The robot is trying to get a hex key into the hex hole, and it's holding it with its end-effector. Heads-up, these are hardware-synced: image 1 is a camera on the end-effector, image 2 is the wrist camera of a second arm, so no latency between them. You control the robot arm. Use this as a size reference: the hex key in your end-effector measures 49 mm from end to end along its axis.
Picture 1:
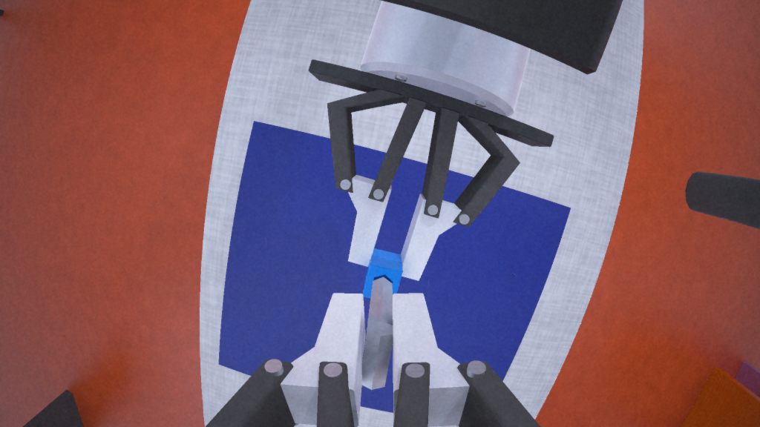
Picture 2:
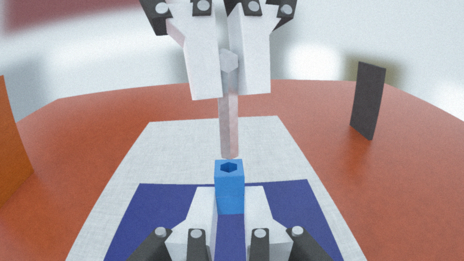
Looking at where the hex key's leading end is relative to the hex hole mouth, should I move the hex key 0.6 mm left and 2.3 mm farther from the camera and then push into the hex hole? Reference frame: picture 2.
Not yet. Twist the hex key 5.4 degrees clockwise, as seen from its tail end. Then make that move, and slide it straight in.

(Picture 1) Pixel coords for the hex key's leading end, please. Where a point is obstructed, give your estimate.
(381,286)

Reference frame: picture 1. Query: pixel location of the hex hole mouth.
(382,284)

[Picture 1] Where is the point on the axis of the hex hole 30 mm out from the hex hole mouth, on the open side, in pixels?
(380,315)

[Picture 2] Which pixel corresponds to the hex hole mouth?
(228,167)

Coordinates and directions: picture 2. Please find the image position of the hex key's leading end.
(229,155)

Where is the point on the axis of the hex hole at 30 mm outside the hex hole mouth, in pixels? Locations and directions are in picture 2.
(226,110)

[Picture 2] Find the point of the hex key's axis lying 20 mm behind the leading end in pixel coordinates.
(228,115)

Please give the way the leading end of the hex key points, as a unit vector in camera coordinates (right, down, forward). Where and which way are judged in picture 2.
[0.02, 0.91, 0.41]

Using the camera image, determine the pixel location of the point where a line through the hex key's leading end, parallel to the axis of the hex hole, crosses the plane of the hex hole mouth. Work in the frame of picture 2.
(230,169)

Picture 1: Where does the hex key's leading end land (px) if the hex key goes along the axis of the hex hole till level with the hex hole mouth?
(382,279)
